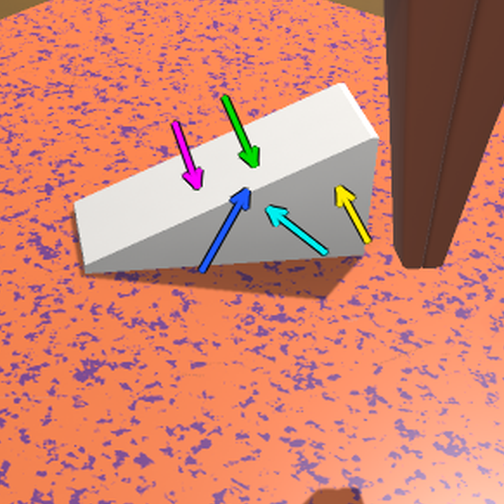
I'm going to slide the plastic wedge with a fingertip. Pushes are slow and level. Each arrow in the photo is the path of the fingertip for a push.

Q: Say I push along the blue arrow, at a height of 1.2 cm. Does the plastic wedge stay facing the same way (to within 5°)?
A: No
